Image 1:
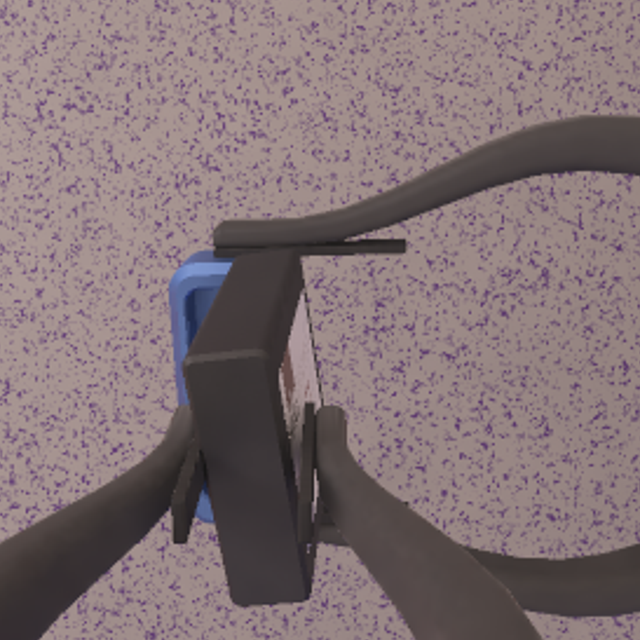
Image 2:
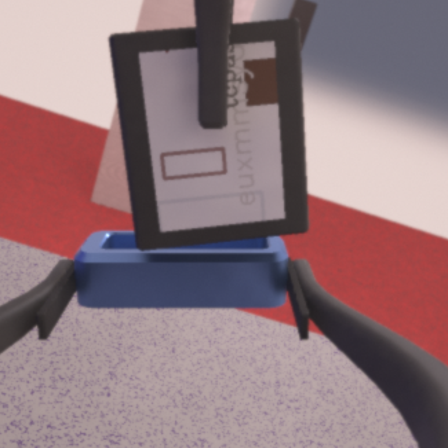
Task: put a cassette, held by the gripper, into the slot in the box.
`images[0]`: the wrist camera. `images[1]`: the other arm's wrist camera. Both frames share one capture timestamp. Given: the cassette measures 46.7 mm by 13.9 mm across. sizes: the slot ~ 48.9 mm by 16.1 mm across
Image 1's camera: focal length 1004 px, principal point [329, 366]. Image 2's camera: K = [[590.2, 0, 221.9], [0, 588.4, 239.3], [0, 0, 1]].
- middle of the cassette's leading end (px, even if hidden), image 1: [283, 357]
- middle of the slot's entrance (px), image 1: [230, 397]
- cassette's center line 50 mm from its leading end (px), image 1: [252, 473]
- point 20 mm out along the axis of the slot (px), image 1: [216, 432]
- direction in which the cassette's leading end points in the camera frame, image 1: [0.06, -0.39, 0.92]
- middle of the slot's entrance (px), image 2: [185, 240]
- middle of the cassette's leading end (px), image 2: [222, 236]
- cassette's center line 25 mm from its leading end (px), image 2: [213, 145]
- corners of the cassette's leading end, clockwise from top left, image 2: [141, 239], [297, 221], [307, 232], [139, 251]
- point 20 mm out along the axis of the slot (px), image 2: [184, 174]
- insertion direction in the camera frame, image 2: [0.00, 0.95, 0.30]
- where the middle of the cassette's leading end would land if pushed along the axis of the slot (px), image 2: [222, 254]
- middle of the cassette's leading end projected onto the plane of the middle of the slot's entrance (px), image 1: [285, 349]
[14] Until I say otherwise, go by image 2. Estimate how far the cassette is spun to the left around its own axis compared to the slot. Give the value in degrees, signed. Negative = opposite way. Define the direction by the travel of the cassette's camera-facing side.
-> -6
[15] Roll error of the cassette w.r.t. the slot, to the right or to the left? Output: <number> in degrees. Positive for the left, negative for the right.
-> -6
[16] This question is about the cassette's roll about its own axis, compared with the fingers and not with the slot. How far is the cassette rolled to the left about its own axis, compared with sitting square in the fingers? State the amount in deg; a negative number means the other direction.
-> -8
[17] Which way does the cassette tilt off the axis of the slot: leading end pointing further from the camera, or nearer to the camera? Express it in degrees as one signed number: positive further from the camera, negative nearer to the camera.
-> -1
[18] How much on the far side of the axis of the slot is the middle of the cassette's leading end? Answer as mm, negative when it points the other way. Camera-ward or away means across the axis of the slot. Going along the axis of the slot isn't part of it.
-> -13.1
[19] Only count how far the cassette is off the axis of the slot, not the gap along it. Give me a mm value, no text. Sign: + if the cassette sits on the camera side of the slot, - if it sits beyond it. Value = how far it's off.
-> 13.1
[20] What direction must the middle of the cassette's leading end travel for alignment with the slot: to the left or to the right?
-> left
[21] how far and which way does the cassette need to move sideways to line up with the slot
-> 10.4 mm left
